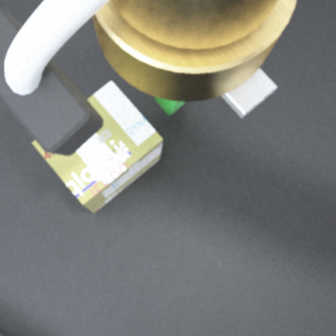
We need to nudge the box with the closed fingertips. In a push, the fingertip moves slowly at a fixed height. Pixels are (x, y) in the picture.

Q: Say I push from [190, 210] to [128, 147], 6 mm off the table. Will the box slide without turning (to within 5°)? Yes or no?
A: No
